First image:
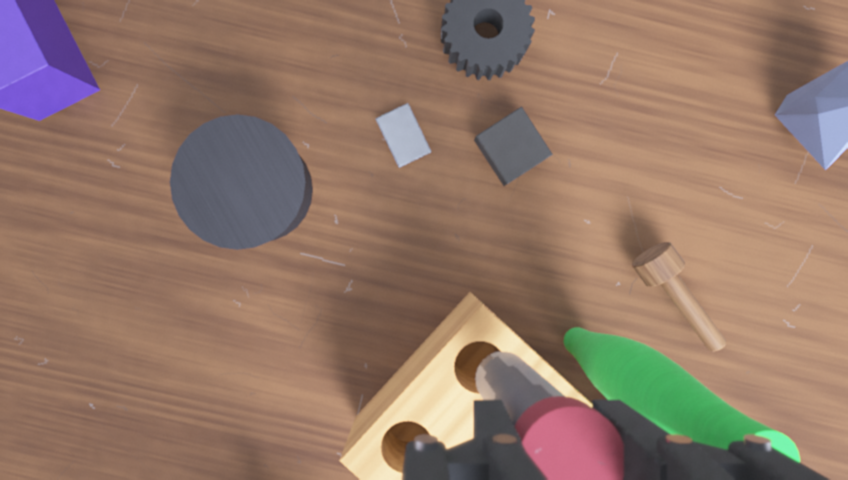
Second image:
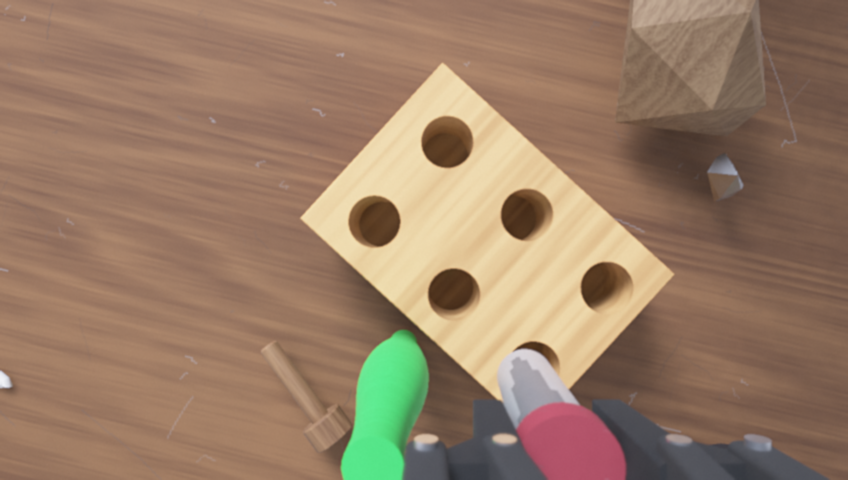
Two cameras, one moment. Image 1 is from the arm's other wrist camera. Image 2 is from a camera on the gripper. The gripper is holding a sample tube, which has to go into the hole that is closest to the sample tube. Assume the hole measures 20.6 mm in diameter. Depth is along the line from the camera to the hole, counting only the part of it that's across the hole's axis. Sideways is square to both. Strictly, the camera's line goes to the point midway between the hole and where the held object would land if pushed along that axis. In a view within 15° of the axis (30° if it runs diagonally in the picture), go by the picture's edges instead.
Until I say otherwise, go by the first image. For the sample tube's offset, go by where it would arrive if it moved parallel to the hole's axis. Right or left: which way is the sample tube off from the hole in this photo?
It's off to the right.

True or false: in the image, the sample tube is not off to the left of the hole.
True

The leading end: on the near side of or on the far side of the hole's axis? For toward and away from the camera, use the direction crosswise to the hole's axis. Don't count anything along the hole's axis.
far side

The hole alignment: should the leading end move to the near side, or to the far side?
near side

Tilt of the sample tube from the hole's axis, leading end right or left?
left

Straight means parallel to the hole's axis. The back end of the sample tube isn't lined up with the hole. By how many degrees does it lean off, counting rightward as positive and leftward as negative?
+2.8°

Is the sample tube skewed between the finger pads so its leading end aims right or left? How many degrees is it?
3.2° left
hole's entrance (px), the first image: (480, 367)
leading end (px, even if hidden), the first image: (502, 378)
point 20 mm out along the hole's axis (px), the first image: (486, 380)
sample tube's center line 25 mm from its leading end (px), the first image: (518, 397)
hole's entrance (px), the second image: (533, 367)
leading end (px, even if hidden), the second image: (524, 376)
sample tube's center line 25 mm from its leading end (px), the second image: (535, 397)
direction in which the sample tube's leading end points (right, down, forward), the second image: [0.06, -0.02, 1.00]
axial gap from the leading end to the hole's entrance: 15.2 mm
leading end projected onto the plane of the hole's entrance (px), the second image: (517, 366)
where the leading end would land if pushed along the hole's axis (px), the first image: (496, 368)

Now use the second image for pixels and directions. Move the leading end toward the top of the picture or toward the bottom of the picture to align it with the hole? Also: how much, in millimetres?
0.4 mm down

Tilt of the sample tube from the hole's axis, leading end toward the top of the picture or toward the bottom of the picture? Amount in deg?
0.9° up

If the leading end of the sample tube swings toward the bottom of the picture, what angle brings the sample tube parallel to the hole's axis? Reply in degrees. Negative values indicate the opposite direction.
+0.9

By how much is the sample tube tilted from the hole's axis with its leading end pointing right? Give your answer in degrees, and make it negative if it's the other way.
+2.7

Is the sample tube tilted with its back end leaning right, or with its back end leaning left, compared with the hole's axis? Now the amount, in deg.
2.7° left
